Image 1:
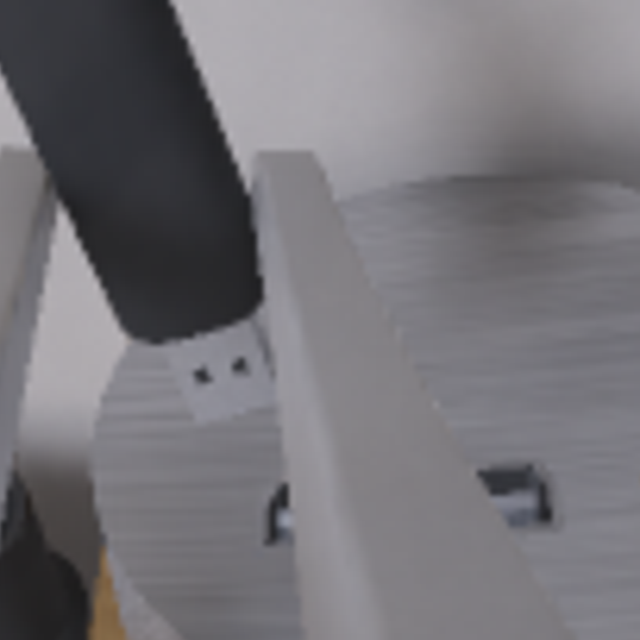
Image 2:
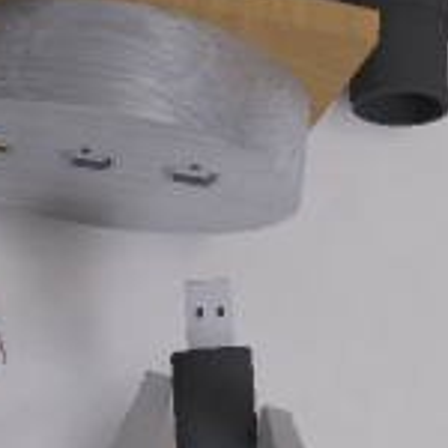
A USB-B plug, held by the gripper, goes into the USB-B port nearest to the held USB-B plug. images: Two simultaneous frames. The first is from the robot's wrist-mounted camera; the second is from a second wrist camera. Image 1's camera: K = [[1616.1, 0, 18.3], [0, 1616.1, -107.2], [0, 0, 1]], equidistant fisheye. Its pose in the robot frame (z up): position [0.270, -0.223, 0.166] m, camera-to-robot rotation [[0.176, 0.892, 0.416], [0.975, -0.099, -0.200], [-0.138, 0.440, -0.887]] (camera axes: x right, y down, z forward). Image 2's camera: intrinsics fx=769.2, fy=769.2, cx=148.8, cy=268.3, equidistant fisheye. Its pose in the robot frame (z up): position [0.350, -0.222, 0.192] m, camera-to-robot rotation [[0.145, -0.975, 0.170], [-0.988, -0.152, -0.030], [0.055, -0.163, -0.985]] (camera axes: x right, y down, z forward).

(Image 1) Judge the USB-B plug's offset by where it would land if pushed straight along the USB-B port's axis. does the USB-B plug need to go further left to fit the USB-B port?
no
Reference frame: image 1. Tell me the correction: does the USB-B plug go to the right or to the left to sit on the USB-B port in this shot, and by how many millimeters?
To the right, 5.4 millimeters
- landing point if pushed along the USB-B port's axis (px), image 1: [256, 526]
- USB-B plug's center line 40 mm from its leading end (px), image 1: [85, 32]
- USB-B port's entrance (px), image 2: [190, 177]
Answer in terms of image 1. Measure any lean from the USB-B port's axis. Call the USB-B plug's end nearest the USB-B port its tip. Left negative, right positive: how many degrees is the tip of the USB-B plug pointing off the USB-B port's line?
11.6°
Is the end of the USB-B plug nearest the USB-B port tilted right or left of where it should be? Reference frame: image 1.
right
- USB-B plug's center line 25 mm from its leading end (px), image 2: [215, 423]
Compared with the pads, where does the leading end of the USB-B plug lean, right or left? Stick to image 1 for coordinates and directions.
right
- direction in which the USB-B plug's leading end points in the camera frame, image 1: [0.37, 0.85, 0.37]
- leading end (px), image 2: [206, 283]
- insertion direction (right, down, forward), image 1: [0.18, 0.89, 0.42]
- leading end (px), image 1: [238, 387]
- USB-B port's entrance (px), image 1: [310, 512]
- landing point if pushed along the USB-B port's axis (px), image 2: [219, 179]
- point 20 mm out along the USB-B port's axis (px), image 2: [175, 283]
